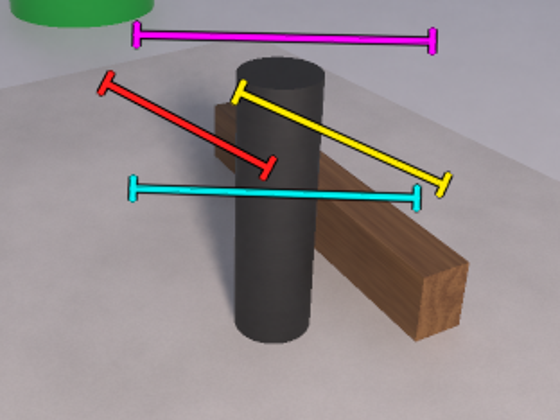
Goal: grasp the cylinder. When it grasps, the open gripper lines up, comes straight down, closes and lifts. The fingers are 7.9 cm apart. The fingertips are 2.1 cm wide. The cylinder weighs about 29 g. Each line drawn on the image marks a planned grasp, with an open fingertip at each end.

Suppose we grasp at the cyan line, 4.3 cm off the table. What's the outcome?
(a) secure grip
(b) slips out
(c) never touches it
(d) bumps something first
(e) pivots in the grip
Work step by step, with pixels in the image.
Open fingertips: (133, 188) and (416, 197)
Way in: clear.
The fingers overlap it by 3.6 cm from their tips.
Width at the pads: 2.2 cm
Once gripped, the pads press on it head-on.
Weight: about 29 g
Center of mass: (275, 205), 0.1 cm horizontally from the middle of where it's gripped
The pads can hold that.
Answer: a
